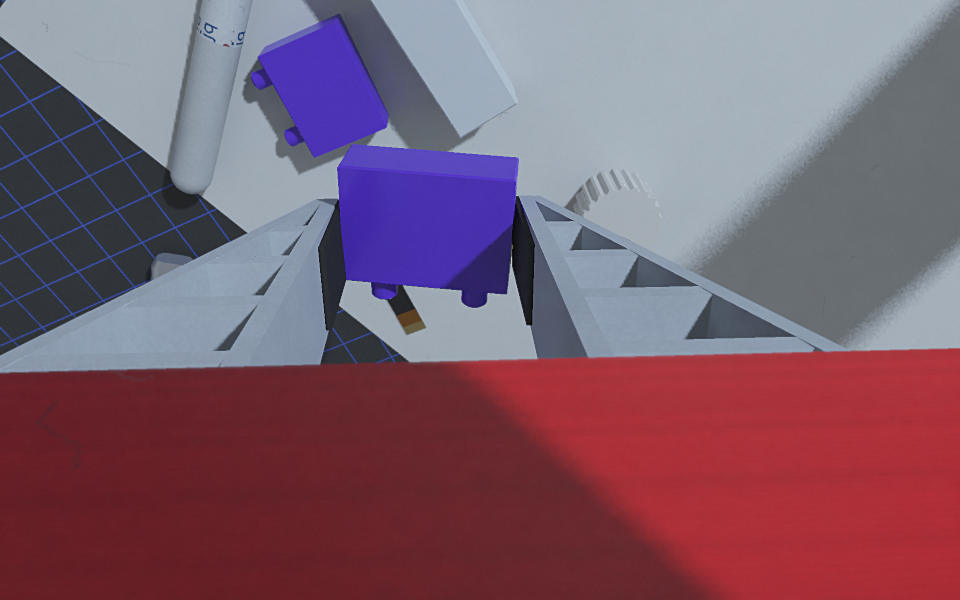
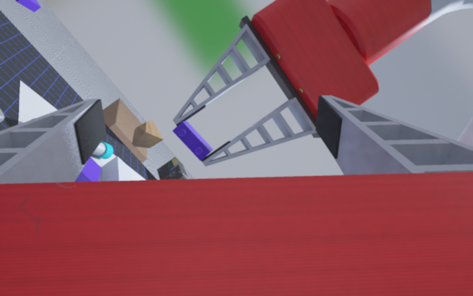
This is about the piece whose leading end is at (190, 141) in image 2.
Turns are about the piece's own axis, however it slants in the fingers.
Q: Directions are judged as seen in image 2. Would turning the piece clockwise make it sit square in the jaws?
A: yes
